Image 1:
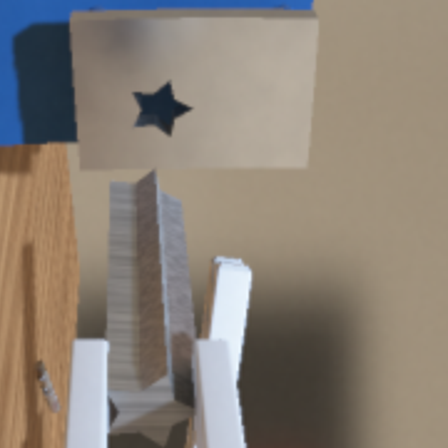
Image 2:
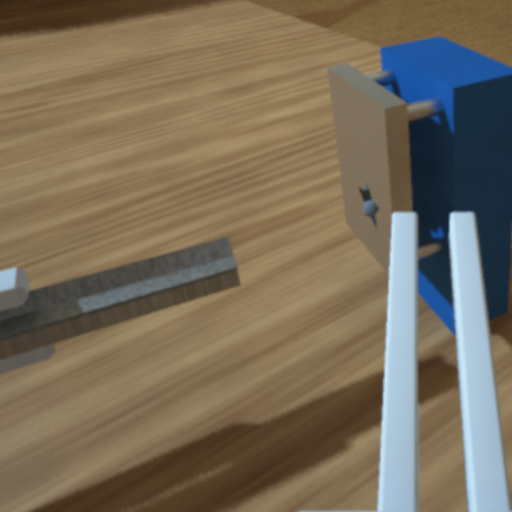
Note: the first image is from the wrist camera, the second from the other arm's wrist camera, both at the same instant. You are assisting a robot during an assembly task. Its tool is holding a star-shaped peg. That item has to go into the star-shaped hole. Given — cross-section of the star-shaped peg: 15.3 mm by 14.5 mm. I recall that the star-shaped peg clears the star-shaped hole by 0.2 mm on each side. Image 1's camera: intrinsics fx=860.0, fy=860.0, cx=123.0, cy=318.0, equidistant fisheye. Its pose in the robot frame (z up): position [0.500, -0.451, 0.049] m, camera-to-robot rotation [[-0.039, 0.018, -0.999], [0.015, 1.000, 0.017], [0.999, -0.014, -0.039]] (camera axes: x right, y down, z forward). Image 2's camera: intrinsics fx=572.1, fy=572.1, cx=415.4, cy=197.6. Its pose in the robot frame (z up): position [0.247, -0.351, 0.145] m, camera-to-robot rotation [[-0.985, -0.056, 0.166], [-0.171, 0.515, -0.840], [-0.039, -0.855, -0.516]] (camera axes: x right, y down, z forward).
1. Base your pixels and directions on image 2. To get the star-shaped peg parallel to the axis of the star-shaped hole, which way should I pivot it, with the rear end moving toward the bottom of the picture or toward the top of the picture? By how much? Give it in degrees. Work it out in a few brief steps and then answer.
Tip at (233, 258)
50 mm back along its center line: (35, 316)
If it were straight, that would be at (36, 321)
The difference has a component of 5.0 px toward the top of the picture
At about 3.92 px/mm, that's 5.0 / 3.92 = 1.3 mm
Its rear end leans asin(1.3 / 50) = 1° that way, so its tip points toward the bottom of the picture
So: 1 degree down

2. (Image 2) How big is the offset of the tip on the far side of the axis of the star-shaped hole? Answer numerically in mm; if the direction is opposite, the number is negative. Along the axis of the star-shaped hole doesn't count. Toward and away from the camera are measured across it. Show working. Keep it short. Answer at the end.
Image 2: tip at (233, 258), star-shaped hole at (369, 204)
Image 1: tip at (142, 200), star-shaped hole at (159, 109)
Let g be the gap along the axis, d the offset away from image 2's camera, and s the offset downward in image 2
s ≈ 3.4 mm
In image 2 it looks 42.1 mm out along the axis: 0.95 g + 0.32 d = 42.1
In image 1 it looks 18.5 mm out along the axis: 0.43 g - 0.76 d + 0.49 s = 18.5
Solving: g = 43.5 mm, d = 2.5 mm
So: 2.5

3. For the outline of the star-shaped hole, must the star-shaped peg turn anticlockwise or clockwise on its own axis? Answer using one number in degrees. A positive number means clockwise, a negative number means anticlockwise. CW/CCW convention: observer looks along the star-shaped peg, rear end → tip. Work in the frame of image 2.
-2
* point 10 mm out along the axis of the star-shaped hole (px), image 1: (160, 127)
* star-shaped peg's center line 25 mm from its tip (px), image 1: (144, 272)
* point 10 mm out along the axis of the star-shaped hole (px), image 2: (339, 213)
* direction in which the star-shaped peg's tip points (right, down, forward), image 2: [0.88, -0.25, 0.39]
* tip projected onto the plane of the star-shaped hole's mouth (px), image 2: (369, 215)
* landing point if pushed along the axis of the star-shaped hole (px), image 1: (142, 109)

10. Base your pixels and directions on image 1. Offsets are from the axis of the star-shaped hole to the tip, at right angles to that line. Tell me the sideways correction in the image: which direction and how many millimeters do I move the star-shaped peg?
Right, 4.2 mm

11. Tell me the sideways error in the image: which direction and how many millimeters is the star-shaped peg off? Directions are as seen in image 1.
Left, 4.2 mm
